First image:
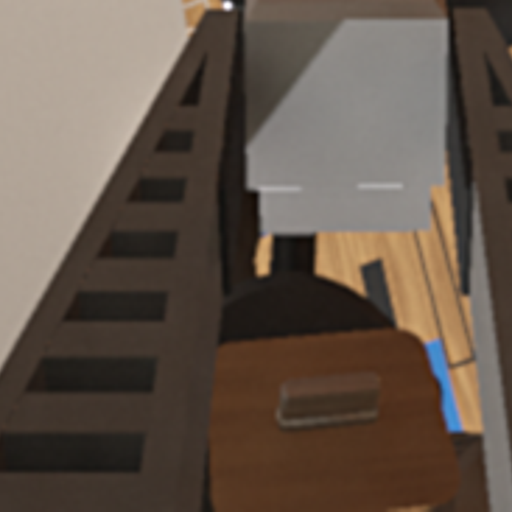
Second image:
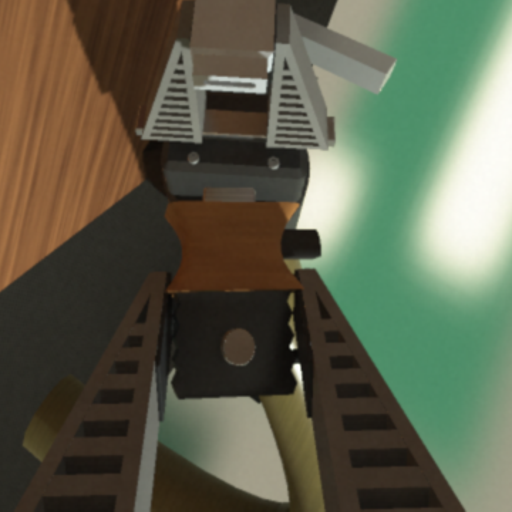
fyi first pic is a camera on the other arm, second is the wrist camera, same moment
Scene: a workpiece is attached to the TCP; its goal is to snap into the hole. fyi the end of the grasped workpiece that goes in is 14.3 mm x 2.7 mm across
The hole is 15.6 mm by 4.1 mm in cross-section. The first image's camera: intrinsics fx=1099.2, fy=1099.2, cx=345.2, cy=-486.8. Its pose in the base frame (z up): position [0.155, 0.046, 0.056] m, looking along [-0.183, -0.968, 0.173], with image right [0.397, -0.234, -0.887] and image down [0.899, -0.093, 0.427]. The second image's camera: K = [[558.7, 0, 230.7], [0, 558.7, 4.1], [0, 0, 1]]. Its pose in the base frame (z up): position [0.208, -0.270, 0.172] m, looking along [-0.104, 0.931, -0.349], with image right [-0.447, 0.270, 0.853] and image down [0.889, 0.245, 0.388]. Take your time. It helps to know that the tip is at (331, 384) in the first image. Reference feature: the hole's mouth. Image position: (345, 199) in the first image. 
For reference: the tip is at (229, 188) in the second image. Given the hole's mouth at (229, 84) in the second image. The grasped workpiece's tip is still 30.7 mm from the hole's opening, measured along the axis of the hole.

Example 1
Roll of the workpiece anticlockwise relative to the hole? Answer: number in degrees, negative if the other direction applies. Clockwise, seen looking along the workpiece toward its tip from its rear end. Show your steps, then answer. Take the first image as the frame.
Across its tip, its midline runs from (284, 388) to (378, 379)
Matched to the hole, that would run from (283, 381) to (379, 387)
So it's rolled about 9° clockwise
Answer: -9
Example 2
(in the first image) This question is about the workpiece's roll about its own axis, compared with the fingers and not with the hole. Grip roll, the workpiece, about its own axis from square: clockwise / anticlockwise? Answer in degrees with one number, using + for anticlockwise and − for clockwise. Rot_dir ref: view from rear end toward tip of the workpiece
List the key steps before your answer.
Across its tip, its midline runs from (284, 388) to (378, 379)
Square in the fingers, that would run from (283, 381) to (379, 387)
So it's rolled about 9° clockwise
Answer: -9
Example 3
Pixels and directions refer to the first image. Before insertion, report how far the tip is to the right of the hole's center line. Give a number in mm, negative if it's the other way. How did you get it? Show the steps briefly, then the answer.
Tip at (331, 384), hole at (345, 199)
Gap along the axis ≈ 30.7 mm
Pushed straight in, it lands at (330, 199)
Its miss has a component of 14.9 px to the left
Scale that way ≈ 7.36 px/mm
Offset = 14.9 / 7.36 = 2.0 mm
Answer: -2.0
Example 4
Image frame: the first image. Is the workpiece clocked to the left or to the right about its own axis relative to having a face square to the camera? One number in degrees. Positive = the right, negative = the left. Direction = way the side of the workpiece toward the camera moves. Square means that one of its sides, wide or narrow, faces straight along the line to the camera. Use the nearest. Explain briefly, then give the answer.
Across its tip, its midline runs from (284, 388) to (378, 379)
Square to the camera, that would run from (284, 376) to (379, 391)
So it's rolled about 15° to the right
Answer: +15
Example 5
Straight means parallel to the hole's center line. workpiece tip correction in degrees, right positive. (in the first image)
-5
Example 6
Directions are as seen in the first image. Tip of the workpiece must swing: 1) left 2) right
1
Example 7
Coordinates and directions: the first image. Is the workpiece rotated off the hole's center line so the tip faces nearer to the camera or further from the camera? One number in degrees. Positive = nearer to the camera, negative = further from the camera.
-1
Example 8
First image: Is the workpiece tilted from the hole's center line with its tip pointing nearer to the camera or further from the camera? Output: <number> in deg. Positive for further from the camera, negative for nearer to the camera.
+1
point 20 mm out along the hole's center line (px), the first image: (345, 321)
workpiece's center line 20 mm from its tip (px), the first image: (319, 499)
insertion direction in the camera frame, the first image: [0.00, -0.98, -0.20]
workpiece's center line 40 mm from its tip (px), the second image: (232, 361)
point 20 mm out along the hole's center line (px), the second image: (224, 149)
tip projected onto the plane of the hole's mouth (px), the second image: (236, 84)
